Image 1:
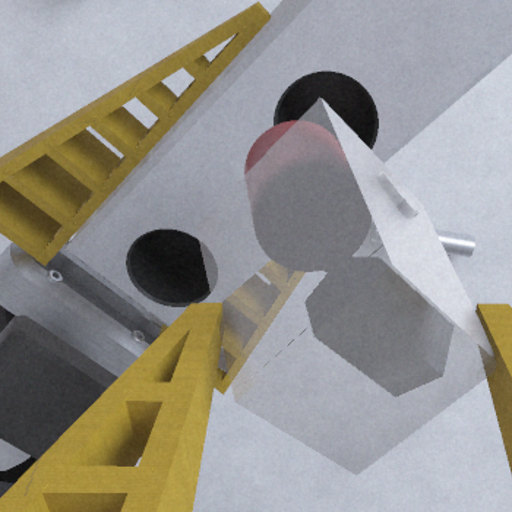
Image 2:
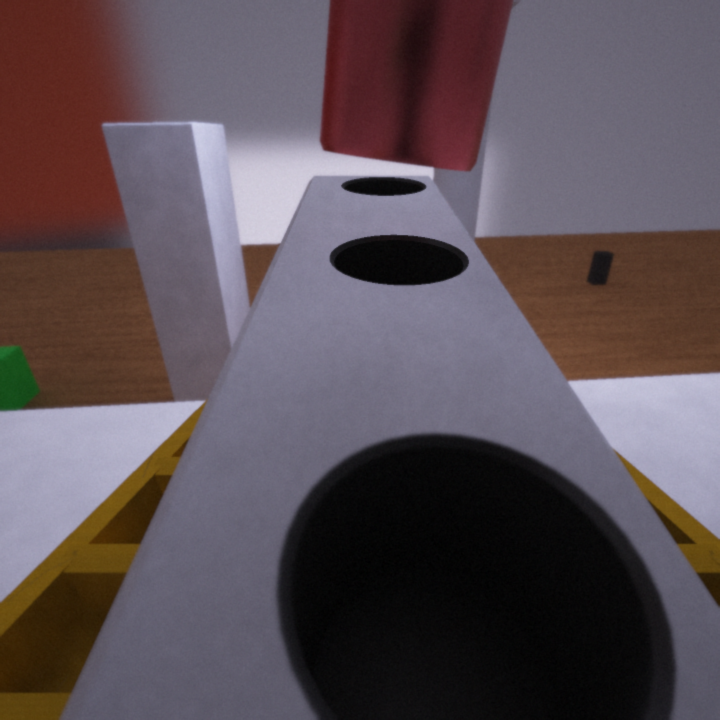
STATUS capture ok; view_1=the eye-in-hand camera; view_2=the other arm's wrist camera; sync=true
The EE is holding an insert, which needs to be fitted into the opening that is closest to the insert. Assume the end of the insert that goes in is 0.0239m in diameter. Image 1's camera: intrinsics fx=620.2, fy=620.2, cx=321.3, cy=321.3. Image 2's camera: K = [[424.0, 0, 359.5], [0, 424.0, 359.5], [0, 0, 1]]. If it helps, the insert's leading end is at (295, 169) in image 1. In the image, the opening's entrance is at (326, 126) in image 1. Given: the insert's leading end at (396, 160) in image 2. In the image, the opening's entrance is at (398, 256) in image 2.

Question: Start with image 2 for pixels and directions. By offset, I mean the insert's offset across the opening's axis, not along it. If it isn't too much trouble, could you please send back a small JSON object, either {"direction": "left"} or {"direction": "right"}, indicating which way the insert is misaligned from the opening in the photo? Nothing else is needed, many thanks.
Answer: {"direction": "left"}

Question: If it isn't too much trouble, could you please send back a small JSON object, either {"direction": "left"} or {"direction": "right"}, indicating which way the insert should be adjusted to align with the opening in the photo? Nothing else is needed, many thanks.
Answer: {"direction": "right"}
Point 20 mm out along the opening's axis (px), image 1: (326, 155)

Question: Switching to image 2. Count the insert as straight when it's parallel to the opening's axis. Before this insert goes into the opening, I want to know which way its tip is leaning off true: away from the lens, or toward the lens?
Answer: Toward the lens

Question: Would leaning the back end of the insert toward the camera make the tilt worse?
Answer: No

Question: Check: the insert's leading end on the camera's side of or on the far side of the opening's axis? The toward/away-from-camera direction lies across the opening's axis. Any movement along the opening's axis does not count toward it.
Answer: Camera's side

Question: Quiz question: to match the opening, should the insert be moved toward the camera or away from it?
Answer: Away from it
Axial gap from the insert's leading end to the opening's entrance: 18.3 mm
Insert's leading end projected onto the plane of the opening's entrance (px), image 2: (391, 273)
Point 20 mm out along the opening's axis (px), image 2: (404, 141)
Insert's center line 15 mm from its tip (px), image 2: (414, 40)
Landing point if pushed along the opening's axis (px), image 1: (298, 142)

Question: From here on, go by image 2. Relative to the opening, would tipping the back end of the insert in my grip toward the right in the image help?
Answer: No
